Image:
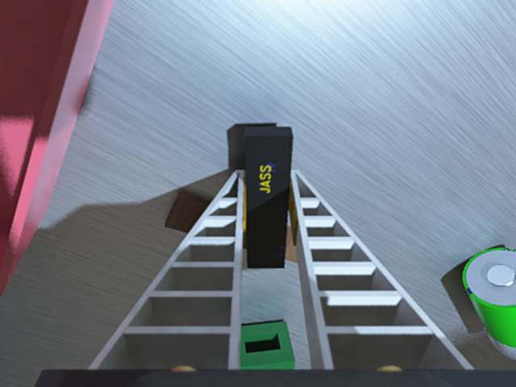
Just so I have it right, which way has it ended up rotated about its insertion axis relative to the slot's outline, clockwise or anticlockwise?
Clockwise
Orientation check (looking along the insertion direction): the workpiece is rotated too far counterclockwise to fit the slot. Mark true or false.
False
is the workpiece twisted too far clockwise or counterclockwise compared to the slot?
clockwise
